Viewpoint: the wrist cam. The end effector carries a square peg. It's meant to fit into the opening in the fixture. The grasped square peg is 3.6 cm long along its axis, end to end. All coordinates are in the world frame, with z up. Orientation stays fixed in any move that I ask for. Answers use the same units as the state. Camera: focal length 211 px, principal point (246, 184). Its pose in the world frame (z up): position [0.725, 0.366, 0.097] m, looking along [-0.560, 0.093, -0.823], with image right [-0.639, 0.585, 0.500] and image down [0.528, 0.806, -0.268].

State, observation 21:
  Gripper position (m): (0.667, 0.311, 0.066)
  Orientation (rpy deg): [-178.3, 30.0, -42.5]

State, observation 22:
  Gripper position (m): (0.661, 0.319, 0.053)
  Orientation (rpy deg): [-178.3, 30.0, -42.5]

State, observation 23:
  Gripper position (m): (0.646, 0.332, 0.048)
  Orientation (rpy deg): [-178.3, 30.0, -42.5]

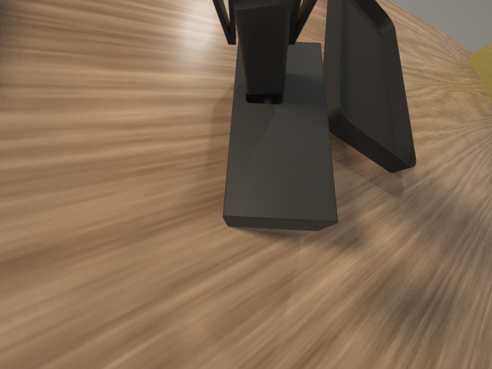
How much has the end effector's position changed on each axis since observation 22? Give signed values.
(-0.015, 0.013, -0.005)
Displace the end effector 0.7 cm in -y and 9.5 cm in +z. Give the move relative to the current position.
(0.000, -0.007, 0.095)
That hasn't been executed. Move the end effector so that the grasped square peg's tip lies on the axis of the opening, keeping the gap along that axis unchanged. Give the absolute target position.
(0.647, 0.334, 0.048)
